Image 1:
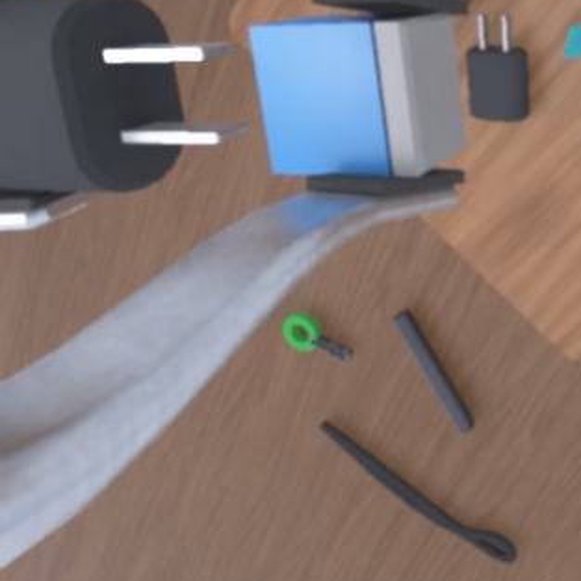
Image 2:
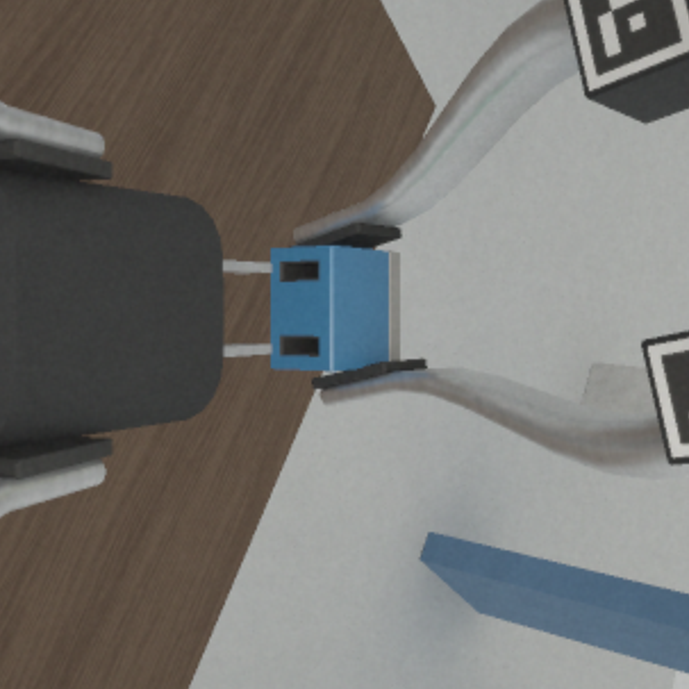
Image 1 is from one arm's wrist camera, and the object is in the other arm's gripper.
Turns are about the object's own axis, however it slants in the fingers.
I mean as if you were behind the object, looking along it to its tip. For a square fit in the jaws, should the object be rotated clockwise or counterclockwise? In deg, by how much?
0°

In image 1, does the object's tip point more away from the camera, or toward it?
toward
